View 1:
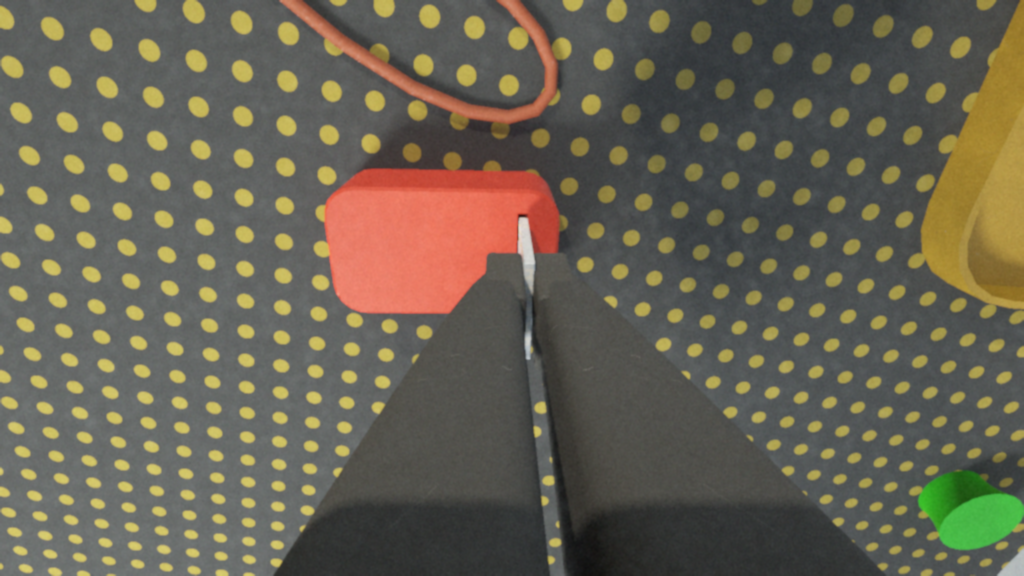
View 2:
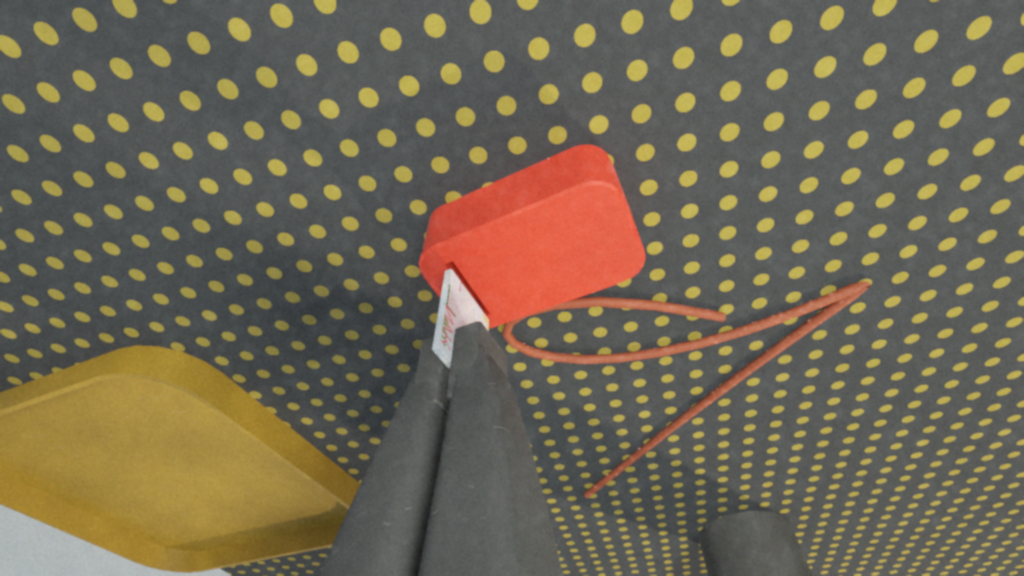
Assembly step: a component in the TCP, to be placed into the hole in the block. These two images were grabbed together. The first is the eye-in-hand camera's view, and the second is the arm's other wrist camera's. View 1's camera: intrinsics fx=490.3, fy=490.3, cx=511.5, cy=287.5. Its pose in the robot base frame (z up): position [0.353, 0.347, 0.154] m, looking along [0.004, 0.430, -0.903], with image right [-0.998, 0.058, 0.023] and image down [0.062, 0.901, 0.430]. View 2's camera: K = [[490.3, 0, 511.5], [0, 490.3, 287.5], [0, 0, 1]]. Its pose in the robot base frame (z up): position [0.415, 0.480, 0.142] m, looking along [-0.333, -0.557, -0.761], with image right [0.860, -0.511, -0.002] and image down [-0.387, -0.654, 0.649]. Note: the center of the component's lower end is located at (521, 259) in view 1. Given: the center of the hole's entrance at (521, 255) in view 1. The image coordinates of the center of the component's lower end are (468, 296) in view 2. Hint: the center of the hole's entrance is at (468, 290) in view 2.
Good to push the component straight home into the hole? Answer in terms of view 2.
Yes. It's lined up and straight, so push it straight in.
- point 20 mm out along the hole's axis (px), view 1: (524, 285)
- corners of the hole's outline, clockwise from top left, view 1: (517, 213), (528, 213), (525, 294), (515, 294)
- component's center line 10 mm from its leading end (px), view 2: (465, 318)
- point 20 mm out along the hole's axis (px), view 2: (463, 335)
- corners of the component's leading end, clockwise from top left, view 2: (445, 270), (451, 268), (488, 320), (483, 322)
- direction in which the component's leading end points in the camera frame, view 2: [0.00, -0.65, 0.76]
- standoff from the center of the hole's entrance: 0.0029 m
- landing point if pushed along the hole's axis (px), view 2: (468, 290)
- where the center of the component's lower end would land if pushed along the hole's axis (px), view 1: (521, 255)
